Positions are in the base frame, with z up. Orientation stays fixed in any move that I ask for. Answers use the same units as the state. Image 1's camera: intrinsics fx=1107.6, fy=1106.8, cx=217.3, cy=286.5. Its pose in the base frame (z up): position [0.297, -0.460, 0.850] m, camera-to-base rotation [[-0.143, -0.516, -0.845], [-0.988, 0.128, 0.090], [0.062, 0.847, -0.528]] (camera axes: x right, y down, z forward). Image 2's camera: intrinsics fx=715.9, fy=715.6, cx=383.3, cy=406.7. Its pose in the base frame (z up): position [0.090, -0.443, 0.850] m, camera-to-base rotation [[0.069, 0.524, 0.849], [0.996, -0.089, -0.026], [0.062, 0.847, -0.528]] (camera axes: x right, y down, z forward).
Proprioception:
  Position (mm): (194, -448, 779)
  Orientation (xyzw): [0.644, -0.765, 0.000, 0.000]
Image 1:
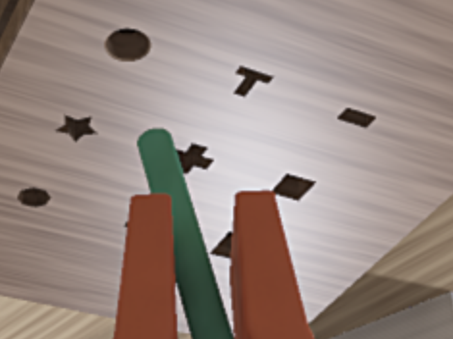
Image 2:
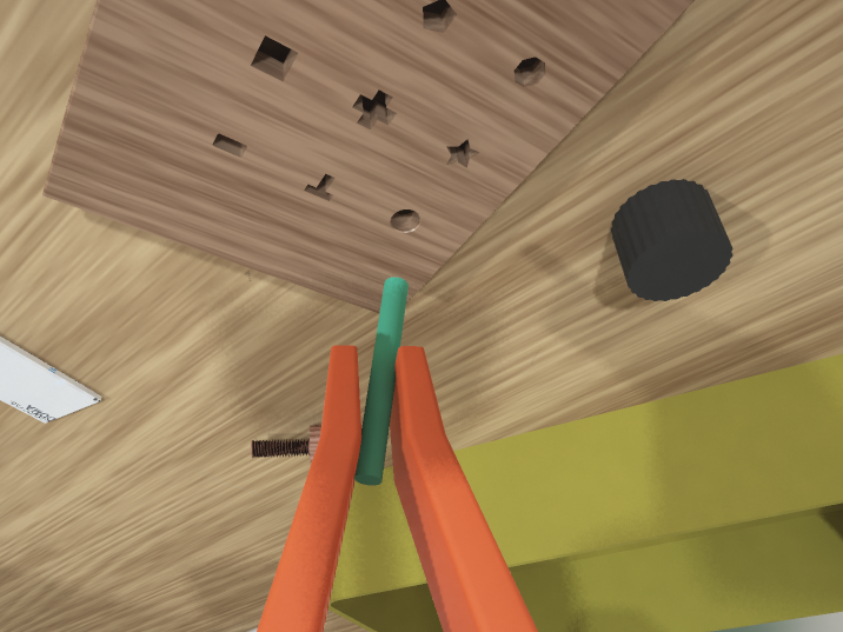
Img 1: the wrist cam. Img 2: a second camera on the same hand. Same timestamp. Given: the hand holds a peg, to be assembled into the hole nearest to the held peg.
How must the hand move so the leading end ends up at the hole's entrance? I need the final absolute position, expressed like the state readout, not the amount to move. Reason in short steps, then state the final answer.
Now at (194, -448, 779)
Move by (0, 3, -17)
x: 194 + 0 = 194
y: -448 + 3 = -445
z: 779 - 17 = 762
=> (194, -445, 762)

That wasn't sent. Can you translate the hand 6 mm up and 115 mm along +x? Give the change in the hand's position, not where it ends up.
(115, 0, 6)
